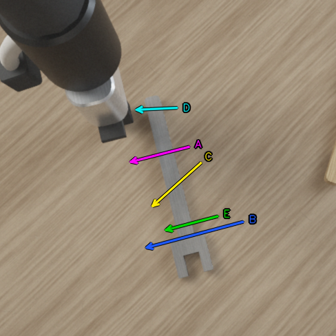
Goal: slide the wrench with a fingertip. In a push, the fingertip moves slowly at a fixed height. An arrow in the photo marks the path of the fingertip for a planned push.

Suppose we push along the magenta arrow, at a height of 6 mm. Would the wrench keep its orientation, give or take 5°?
No.

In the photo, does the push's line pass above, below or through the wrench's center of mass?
Above it

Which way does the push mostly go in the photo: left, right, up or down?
left

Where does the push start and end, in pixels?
From (189, 146) to (131, 161)
